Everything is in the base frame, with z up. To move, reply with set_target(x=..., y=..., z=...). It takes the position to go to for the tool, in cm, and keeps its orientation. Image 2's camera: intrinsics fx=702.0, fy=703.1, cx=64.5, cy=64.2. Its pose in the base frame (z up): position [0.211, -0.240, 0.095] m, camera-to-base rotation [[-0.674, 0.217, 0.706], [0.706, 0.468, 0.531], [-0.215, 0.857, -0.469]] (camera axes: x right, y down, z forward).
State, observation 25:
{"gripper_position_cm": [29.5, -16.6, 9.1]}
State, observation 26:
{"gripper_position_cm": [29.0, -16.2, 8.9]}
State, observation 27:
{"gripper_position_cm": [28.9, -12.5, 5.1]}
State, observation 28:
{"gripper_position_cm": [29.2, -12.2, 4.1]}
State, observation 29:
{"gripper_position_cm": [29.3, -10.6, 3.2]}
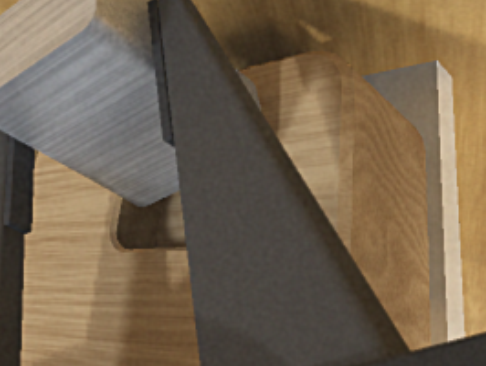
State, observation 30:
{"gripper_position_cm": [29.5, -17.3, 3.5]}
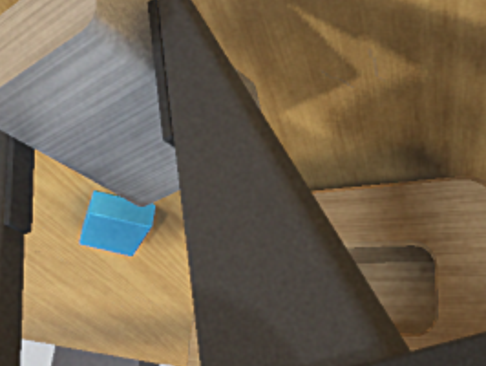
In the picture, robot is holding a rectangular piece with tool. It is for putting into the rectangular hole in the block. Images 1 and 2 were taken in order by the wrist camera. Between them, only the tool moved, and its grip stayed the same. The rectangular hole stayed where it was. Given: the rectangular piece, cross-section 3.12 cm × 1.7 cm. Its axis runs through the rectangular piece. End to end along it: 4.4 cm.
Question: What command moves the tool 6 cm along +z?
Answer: set_target(x=29.5, y=-17.3, z=9.5)

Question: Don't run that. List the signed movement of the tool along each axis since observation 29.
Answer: [0.2, -6.7, 0.3]
